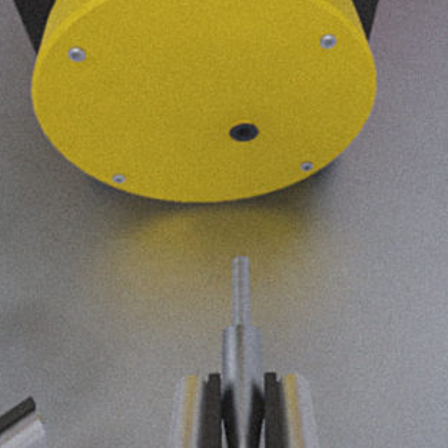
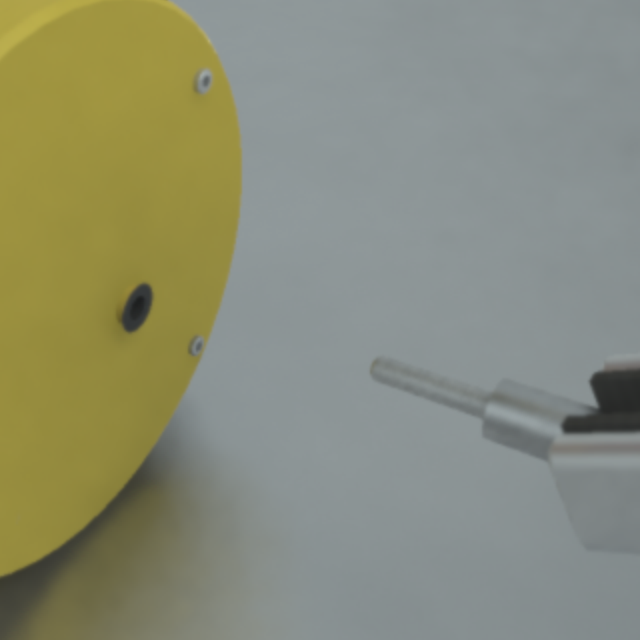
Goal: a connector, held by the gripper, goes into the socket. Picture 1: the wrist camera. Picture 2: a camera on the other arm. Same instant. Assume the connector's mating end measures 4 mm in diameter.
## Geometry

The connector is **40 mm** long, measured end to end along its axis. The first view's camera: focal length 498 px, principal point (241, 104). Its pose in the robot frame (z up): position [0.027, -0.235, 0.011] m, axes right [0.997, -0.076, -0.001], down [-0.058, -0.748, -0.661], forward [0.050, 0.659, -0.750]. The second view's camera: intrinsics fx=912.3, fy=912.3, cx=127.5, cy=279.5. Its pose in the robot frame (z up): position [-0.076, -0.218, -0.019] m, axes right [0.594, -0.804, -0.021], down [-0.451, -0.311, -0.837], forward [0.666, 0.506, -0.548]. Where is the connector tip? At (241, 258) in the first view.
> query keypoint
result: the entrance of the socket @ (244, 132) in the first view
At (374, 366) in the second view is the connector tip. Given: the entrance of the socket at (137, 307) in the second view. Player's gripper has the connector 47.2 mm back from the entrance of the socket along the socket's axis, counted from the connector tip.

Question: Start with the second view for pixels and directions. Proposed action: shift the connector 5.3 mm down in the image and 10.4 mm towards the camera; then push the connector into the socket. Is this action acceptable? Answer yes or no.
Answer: No. That move goes the wrong way. Tilt the connector's rear end 6 degrees away from the camera, pivoting on its tip. Move the connector 5.3 mm down in the image and 10.4 mm away from the camera. Then push it straight in.
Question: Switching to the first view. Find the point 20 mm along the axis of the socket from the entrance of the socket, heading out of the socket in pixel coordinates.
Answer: (249, 185)
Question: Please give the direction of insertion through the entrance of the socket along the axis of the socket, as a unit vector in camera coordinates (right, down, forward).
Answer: [-0.08, -0.75, 0.66]
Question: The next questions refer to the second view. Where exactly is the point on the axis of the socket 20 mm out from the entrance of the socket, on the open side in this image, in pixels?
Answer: (230, 345)
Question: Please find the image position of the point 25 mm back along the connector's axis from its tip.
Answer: (547, 426)
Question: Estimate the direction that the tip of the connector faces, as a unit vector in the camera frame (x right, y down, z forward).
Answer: [-0.76, -0.26, 0.59]
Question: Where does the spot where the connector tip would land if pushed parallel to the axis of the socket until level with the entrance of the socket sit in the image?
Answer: (121, 270)
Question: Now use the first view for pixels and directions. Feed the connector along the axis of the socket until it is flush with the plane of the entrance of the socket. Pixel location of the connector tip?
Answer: (229, 111)
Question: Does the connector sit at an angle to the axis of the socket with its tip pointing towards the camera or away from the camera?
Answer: away
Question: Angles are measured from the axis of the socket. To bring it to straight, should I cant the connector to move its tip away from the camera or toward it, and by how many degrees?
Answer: Tip toward the camera, 5°
